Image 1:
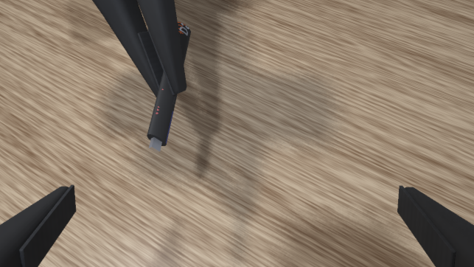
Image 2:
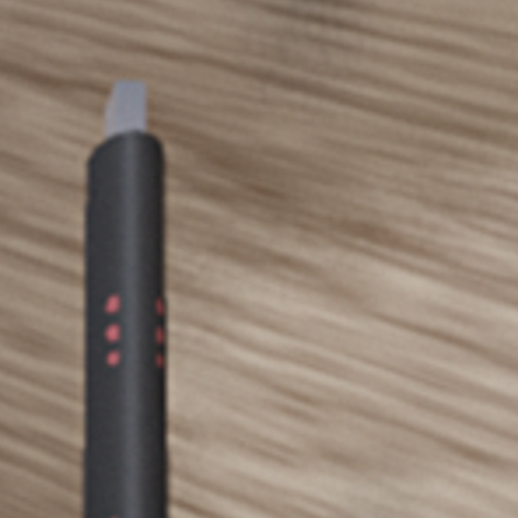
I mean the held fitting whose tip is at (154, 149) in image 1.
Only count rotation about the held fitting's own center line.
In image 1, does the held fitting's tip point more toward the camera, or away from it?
Toward
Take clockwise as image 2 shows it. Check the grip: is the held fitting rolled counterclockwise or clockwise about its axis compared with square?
Clockwise
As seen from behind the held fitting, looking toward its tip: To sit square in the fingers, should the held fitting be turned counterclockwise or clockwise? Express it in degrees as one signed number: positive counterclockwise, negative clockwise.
10
